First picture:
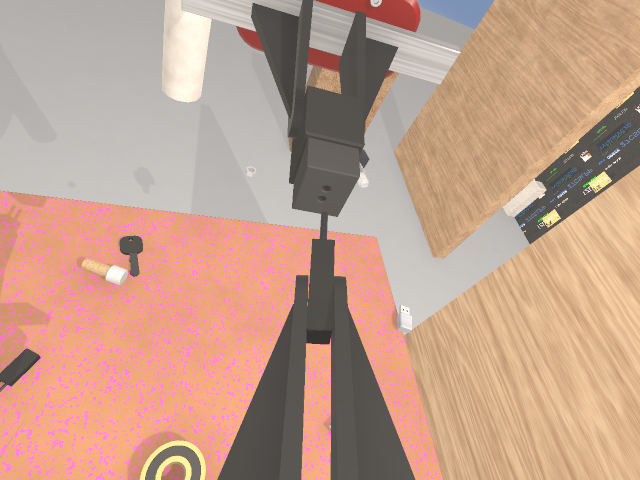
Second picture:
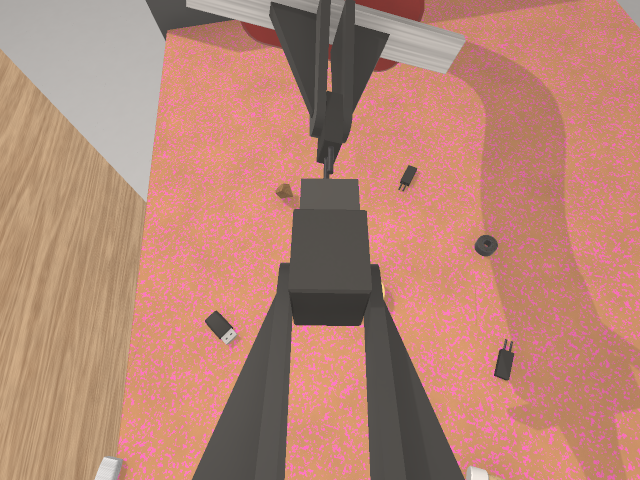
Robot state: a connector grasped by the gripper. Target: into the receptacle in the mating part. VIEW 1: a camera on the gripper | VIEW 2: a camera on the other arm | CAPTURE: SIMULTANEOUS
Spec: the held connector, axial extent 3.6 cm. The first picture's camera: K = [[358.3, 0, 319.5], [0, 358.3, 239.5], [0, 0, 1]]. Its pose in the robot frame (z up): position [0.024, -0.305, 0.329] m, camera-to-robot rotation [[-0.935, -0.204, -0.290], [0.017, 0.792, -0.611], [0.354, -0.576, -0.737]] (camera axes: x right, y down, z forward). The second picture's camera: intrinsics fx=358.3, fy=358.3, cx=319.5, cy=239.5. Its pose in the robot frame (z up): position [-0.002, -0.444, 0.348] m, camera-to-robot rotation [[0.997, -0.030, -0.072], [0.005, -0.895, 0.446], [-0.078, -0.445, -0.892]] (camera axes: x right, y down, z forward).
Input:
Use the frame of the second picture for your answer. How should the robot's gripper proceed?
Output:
Roll the connector 14° clockwise, as seen from its tail end. Then slide it straight in.
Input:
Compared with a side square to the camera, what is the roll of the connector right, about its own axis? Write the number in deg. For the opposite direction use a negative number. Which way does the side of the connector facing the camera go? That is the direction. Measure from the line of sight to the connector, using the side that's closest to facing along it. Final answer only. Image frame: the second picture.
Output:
14
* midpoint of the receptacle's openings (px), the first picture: (323, 194)
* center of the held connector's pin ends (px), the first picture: (324, 218)
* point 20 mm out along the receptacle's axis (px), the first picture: (323, 249)
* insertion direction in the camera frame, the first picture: [0.02, -0.84, 0.54]
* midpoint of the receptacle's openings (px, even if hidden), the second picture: (328, 201)
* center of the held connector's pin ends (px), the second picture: (328, 177)
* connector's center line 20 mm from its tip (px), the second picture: (329, 134)
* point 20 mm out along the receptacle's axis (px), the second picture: (328, 153)
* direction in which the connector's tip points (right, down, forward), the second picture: [-0.04, 0.85, -0.53]
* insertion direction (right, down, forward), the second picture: [-0.01, 0.85, -0.53]
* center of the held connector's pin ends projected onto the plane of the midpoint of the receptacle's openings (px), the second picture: (328, 201)
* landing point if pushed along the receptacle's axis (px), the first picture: (324, 194)
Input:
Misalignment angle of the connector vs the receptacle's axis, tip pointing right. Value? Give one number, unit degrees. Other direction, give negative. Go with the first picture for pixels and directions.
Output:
2
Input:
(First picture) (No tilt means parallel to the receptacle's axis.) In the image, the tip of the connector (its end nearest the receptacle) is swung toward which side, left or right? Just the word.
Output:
right
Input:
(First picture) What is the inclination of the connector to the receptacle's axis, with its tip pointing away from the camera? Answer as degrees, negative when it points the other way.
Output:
0
